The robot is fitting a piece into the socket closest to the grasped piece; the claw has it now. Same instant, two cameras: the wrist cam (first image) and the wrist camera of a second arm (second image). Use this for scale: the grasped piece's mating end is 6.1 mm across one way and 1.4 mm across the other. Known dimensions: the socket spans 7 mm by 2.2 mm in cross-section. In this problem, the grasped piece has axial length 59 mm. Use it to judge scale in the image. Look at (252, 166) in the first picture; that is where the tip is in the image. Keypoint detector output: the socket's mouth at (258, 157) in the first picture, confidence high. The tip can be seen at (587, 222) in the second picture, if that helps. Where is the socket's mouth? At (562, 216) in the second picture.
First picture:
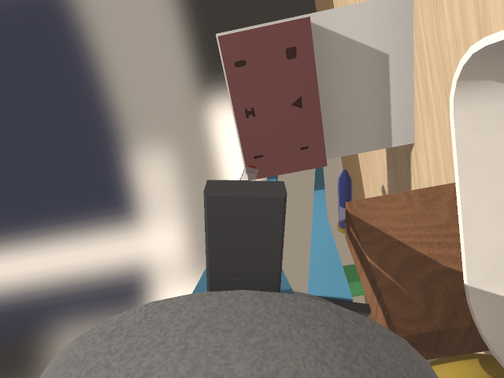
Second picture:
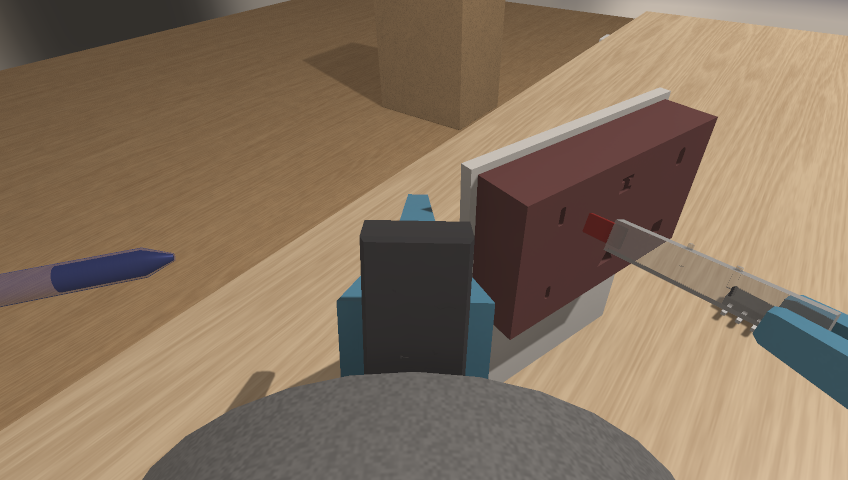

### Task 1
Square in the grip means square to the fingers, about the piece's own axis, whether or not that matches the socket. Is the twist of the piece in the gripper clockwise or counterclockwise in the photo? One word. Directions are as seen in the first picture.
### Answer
clockwise
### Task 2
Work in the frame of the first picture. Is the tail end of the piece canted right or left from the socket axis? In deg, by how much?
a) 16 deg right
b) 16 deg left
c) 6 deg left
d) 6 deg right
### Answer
c
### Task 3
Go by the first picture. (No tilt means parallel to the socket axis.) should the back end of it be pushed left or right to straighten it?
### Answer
right
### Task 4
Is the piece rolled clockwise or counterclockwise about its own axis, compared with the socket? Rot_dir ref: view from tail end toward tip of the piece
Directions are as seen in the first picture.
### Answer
clockwise
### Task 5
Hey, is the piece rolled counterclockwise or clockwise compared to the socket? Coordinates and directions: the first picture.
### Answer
clockwise
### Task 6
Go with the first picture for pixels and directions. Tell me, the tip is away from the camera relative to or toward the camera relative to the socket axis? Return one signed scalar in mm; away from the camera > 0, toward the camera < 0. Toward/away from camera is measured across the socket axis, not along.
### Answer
3
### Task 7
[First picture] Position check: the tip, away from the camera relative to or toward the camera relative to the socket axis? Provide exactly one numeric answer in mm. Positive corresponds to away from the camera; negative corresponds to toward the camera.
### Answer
3
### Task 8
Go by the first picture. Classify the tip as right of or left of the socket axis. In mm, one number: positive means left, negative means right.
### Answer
5
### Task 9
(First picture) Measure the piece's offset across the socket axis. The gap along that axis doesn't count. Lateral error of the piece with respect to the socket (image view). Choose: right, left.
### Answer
Left
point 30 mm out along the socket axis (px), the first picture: (260, 170)
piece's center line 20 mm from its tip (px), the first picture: (249, 176)
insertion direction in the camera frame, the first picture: [-0.01, -0.38, 0.92]
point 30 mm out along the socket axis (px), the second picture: (646, 268)
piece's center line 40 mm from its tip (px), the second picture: (730, 288)
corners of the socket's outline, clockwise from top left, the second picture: (561, 209), (566, 206), (562, 224), (558, 226)
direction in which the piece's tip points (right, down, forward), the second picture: [-0.58, -0.40, 0.71]
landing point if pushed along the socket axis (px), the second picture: (559, 205)
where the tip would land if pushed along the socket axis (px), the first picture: (252, 161)
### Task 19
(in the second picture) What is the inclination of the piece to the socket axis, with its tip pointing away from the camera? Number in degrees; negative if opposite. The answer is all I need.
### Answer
4
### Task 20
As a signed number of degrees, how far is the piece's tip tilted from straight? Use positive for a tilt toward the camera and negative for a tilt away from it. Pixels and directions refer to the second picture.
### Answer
-4°
